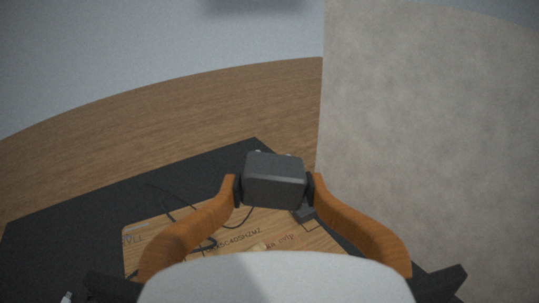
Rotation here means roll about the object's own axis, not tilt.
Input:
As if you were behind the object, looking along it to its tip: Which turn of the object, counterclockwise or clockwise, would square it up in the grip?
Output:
Counterclockwise
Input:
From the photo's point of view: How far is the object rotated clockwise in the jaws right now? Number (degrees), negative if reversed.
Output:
10
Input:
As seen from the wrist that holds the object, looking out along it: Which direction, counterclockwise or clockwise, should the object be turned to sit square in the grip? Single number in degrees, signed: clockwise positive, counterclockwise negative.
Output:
-10
